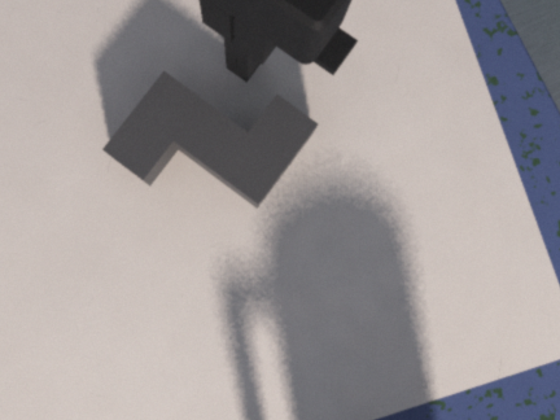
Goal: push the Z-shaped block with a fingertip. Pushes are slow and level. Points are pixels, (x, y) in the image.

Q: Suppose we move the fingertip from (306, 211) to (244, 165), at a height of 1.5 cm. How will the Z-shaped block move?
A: It slides along with almost no turn.
